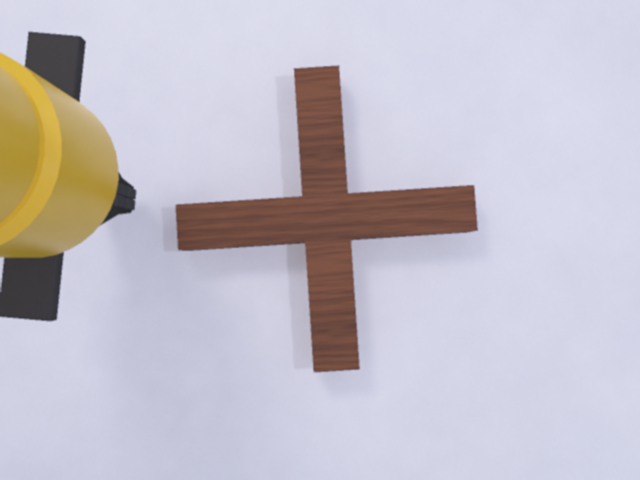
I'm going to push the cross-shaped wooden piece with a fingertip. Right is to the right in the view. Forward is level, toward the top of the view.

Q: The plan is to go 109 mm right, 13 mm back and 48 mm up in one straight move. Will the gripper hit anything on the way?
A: No.
